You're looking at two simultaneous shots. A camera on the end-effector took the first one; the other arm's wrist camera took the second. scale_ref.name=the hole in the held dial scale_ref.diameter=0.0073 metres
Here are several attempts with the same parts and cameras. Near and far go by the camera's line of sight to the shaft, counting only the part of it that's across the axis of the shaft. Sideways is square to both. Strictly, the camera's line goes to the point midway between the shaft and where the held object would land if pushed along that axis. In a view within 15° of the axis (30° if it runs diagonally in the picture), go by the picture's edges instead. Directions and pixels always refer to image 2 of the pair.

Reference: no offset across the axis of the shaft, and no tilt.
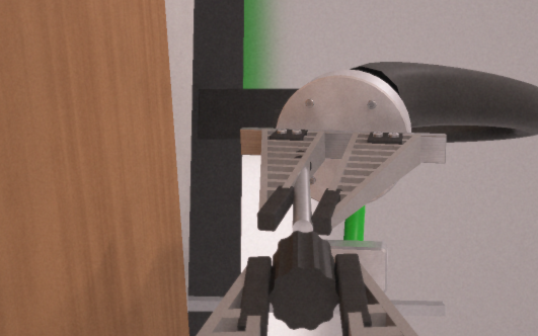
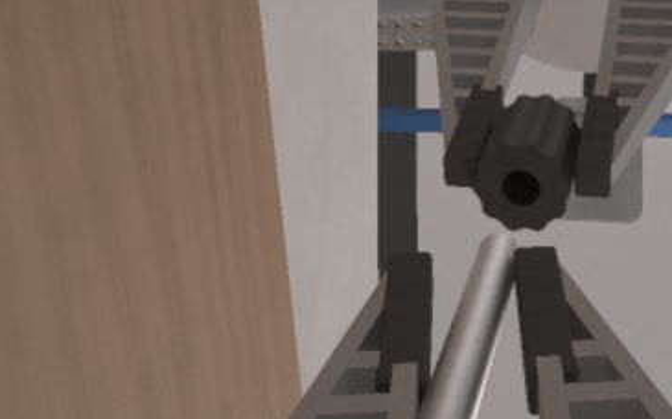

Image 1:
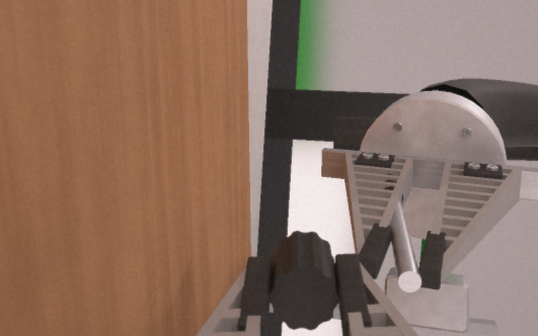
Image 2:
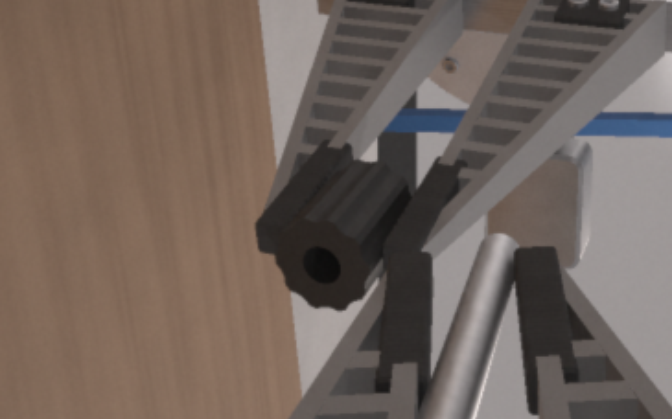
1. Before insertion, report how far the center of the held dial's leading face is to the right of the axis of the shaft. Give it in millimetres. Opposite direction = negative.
-26.1
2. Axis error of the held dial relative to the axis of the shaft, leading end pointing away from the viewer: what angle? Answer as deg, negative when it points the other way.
3
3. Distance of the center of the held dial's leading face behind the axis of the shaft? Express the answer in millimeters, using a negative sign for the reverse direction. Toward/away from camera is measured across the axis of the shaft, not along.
20.6
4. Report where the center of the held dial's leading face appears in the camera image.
(321, 265)

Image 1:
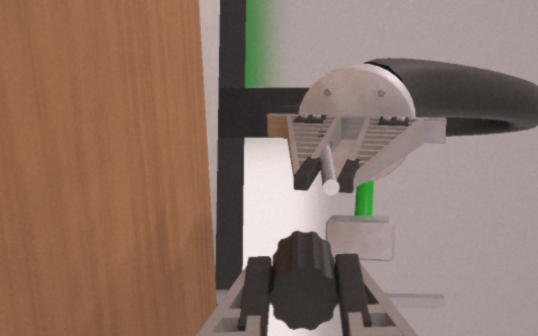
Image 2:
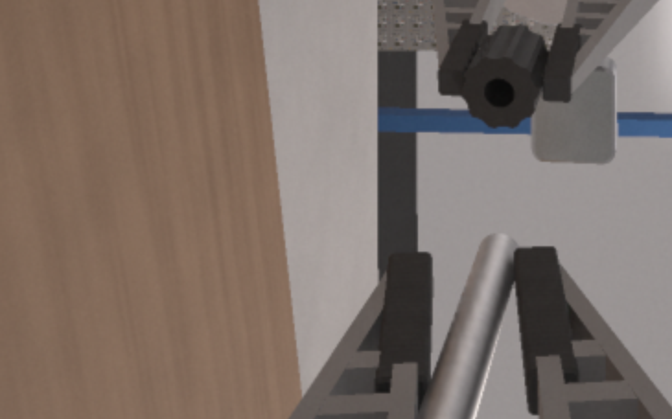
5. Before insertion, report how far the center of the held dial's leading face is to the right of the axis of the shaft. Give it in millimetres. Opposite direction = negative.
-11.2
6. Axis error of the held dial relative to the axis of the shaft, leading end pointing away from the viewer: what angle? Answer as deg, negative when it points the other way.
0
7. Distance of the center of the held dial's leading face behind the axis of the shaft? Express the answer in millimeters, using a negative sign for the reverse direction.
5.7
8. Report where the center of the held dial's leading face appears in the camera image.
(499, 93)

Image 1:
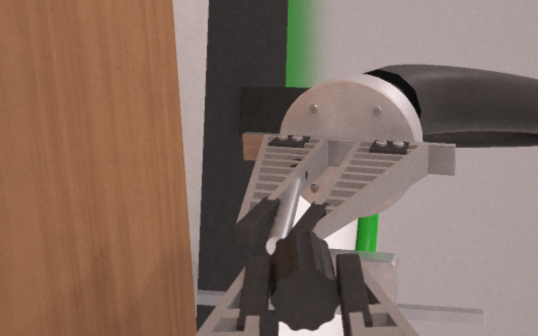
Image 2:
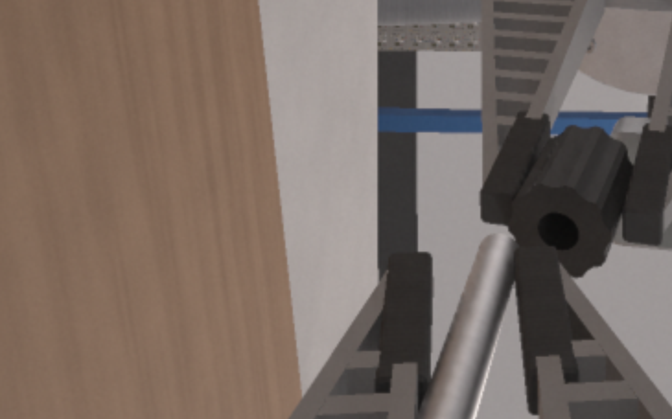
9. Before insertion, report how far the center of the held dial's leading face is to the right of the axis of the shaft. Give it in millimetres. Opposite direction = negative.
8.4
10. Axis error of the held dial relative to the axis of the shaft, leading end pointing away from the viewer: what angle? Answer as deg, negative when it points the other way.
4
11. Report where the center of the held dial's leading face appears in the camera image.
(558, 231)
